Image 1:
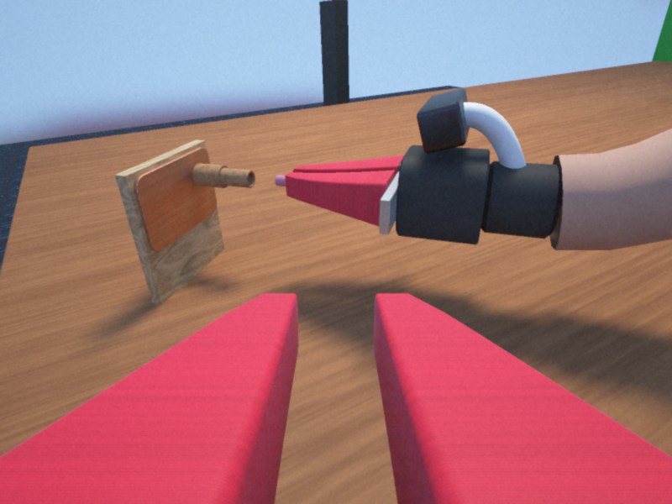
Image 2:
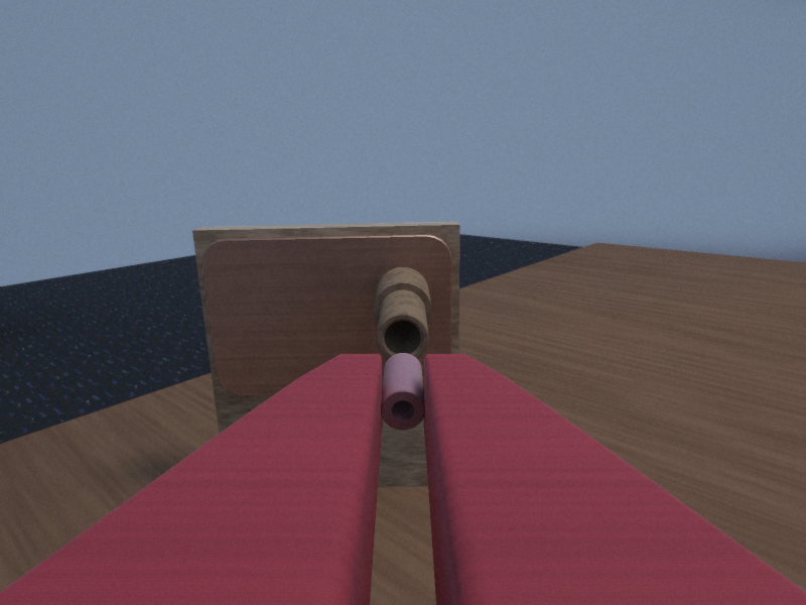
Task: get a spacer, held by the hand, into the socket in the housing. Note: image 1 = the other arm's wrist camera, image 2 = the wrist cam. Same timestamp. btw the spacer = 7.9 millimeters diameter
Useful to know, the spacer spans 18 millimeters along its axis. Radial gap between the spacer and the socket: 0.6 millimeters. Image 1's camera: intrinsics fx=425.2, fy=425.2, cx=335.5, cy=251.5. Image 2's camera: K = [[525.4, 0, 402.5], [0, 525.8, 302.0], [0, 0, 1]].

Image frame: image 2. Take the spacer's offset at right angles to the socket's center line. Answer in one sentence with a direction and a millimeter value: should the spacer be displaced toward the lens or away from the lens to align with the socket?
It should be displaced 0.6 mm away from the lens.
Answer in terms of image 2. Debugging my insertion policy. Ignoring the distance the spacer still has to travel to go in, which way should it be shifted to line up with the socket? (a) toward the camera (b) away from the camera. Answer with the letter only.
b
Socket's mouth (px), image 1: [251, 179]
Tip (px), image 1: [277, 180]
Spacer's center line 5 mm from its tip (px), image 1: [283, 181]
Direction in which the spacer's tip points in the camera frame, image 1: [-0.95, -0.13, 0.28]
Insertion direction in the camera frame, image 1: [-0.95, -0.13, 0.28]
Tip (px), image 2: [402, 370]
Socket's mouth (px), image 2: [402, 338]
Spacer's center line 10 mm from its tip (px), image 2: [402, 391]
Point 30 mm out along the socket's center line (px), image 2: [402, 391]
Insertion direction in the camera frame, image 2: [0.00, -0.27, 0.96]
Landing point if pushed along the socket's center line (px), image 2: [402, 336]
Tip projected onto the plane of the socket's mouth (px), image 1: [251, 178]
